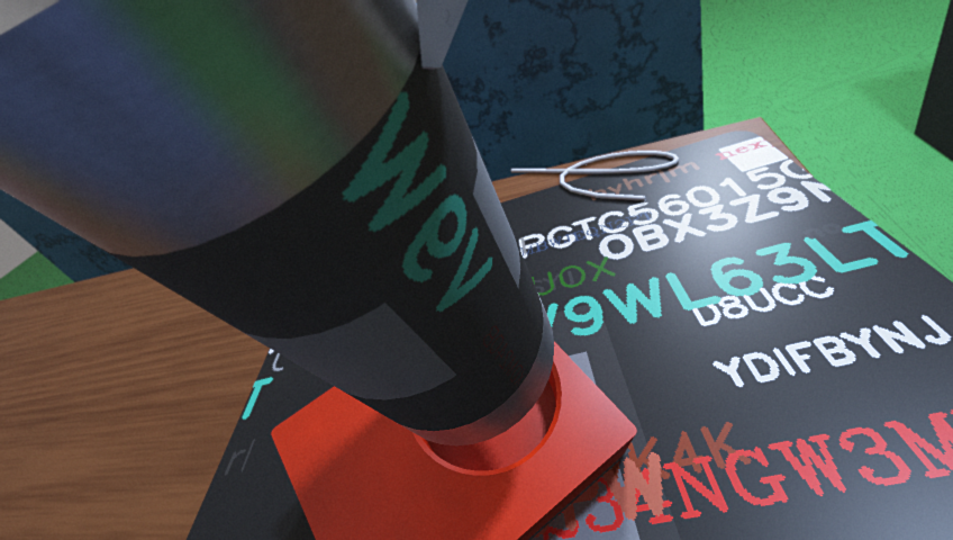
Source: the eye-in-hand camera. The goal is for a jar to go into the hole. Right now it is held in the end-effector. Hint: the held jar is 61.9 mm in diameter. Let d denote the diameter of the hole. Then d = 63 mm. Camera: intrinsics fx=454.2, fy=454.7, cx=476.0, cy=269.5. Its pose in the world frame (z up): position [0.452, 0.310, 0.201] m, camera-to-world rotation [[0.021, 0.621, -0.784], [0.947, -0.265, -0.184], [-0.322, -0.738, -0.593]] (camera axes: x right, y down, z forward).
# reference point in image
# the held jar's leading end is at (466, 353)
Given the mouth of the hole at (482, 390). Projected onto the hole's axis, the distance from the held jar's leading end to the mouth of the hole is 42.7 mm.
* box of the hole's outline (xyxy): [410, 324, 556, 469]
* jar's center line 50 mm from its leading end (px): (403, 280)
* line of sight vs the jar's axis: 30°
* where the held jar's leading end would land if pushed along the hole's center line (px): (481, 395)

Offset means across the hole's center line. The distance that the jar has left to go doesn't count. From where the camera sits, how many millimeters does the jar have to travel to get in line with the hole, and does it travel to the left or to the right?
1 mm, to the right

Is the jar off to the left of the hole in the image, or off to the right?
It's off to the left.

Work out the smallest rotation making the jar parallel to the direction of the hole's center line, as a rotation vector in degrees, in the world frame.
[-10, 1, 3]

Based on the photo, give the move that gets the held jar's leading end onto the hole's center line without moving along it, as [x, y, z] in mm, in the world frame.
[-1.8, 0.3, 0.5]

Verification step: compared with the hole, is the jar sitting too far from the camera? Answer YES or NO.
NO

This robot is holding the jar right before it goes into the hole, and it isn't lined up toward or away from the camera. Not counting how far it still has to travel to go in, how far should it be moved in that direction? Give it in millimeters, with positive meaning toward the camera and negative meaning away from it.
-2 mm

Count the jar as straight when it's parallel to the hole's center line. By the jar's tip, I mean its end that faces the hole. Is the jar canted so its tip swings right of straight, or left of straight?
Right

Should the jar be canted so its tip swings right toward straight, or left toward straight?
Left

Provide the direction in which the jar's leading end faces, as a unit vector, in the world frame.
[-0.28, 0.01, -0.96]
